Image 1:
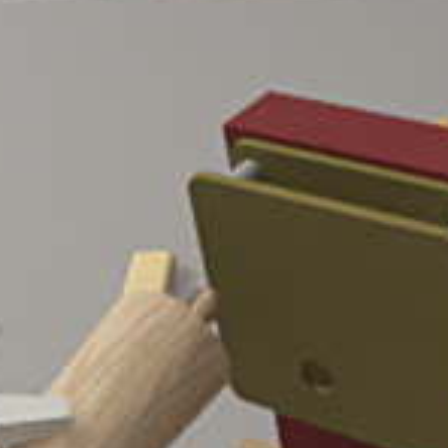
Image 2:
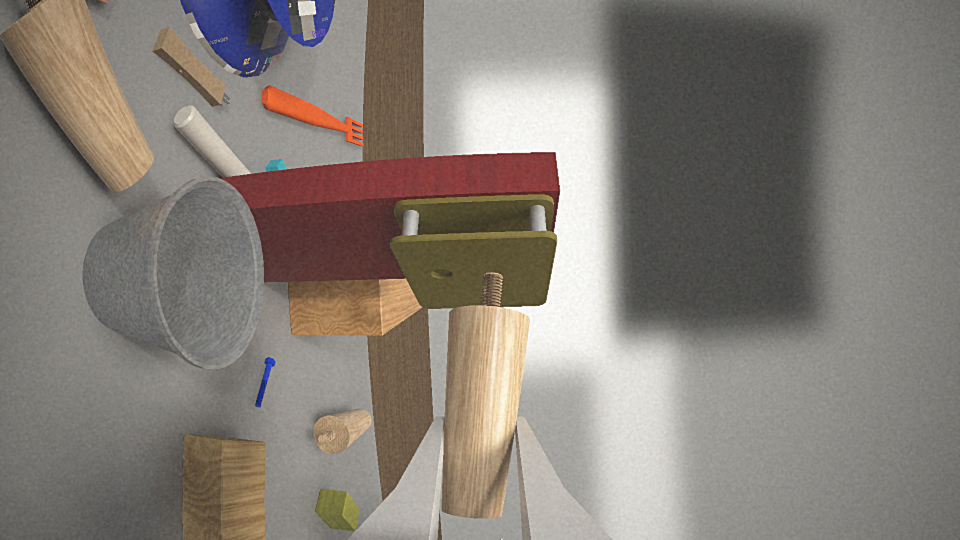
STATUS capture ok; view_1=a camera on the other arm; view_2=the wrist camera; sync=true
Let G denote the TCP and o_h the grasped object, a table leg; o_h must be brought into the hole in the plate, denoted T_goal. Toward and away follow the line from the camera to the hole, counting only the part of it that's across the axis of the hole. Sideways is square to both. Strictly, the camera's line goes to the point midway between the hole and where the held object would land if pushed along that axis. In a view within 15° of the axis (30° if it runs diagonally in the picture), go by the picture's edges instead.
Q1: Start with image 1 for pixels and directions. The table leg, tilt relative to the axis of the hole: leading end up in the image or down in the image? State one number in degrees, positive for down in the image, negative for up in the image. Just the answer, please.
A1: -7

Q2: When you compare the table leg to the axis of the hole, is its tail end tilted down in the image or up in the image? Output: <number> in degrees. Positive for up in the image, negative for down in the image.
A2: -7
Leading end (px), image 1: (210, 300)
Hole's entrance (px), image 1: (316, 376)
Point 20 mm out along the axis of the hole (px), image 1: (258, 436)
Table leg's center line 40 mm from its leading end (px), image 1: (86, 446)
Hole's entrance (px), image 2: (441, 274)
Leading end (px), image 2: (493, 275)
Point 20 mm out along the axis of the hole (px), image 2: (439, 329)
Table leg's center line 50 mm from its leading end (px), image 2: (477, 446)
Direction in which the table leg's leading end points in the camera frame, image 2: [0.09, -0.93, 0.36]
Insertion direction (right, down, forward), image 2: [0.00, -0.90, 0.43]
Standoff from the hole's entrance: 8 mm
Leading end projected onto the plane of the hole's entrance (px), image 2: (492, 250)
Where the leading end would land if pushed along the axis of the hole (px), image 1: (236, 277)

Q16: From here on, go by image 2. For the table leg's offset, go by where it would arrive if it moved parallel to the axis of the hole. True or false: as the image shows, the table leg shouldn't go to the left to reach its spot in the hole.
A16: False

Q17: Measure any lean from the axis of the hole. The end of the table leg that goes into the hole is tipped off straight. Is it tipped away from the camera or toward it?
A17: toward

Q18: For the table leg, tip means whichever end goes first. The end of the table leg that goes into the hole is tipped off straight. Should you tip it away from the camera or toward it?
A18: away
